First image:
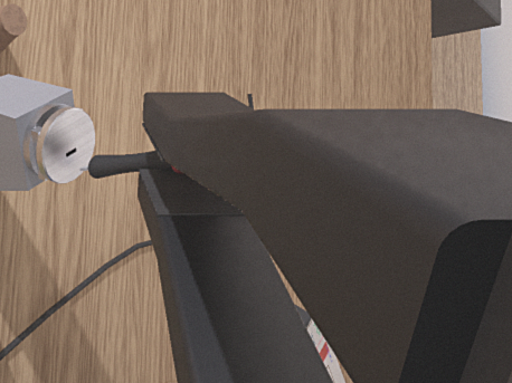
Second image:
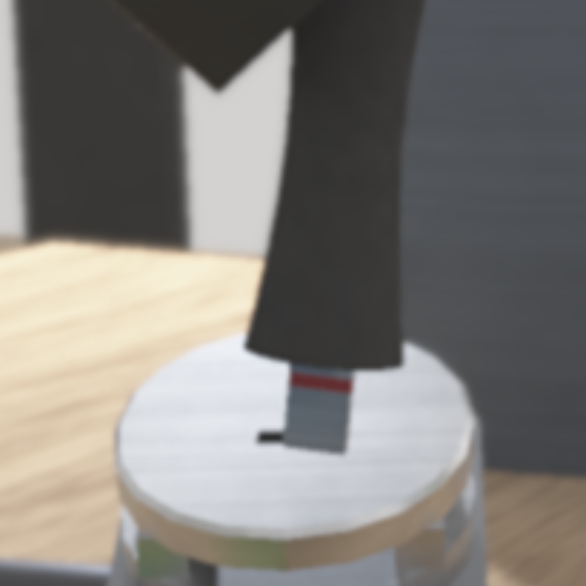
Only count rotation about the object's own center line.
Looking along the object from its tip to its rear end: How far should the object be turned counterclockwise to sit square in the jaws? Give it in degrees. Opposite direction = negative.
-1
